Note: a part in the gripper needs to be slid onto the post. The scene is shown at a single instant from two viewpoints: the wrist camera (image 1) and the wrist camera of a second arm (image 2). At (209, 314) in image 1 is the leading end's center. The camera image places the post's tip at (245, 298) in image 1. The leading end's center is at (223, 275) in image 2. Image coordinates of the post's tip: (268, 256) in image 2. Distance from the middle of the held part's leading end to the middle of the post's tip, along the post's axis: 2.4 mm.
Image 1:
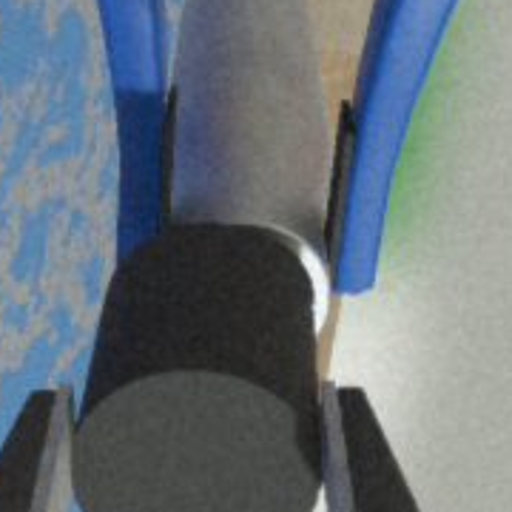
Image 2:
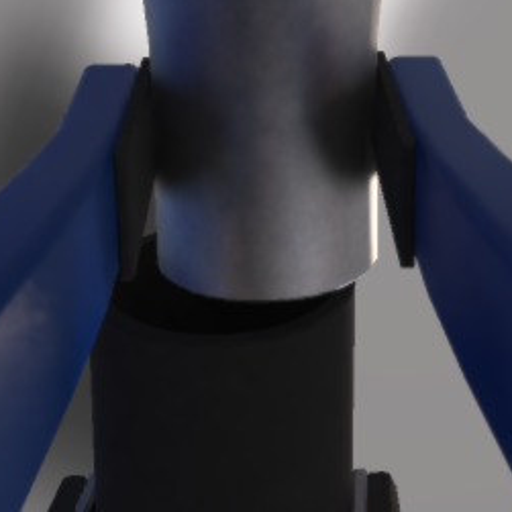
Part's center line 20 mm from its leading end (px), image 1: (200, 410)
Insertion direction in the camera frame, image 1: [0.02, -0.45, 0.90]
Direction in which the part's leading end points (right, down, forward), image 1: [0.04, -0.49, 0.87]
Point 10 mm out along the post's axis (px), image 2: (270, 352)
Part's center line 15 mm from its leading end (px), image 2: (224, 412)
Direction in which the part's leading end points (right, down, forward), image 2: [0.02, -0.97, -0.22]
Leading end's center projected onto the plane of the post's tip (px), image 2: (222, 252)
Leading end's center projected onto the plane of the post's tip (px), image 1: (209, 305)
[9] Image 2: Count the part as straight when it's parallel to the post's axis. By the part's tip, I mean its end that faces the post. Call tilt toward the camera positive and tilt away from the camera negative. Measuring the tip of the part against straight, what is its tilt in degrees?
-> +3°
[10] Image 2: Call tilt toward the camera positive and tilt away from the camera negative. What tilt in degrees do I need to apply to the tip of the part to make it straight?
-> -3°
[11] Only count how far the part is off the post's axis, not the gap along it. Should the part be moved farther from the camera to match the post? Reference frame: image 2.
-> No
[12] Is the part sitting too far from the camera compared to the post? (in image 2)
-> Yes
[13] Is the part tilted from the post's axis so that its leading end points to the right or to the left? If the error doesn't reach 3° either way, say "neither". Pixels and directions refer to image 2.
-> neither
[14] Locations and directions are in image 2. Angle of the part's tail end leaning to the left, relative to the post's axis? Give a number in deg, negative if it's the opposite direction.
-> +1
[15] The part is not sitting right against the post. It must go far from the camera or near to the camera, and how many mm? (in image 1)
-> Near to the camera, by 1.1 mm.
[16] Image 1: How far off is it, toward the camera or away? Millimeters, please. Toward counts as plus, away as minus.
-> -1.1 mm
